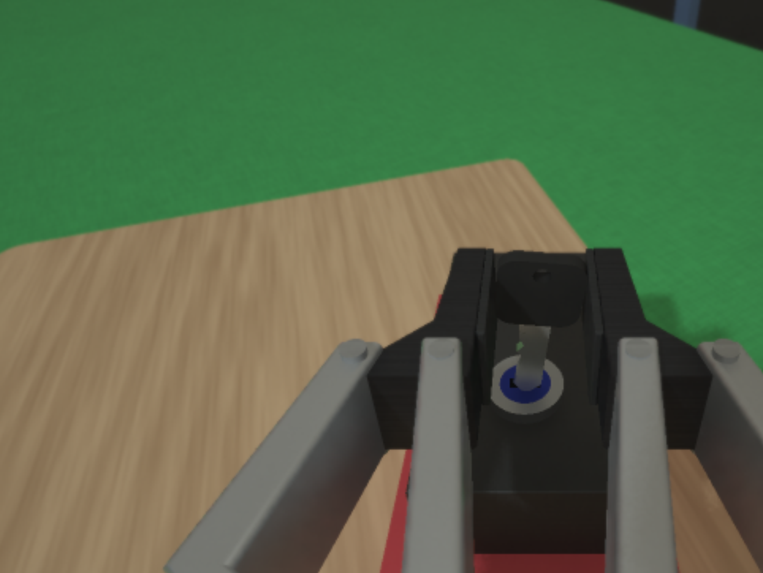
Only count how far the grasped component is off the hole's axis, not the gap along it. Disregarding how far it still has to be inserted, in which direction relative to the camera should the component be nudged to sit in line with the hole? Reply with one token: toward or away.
away

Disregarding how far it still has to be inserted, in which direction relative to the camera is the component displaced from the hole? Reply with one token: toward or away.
toward

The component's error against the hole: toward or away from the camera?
Toward

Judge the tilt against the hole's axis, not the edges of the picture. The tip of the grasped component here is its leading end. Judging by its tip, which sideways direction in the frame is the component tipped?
Left

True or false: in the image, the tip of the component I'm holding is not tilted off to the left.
False

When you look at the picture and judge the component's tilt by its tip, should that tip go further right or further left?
The tip should go further right.

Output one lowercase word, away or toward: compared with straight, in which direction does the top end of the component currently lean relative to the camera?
toward

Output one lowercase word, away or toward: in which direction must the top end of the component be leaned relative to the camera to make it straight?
away
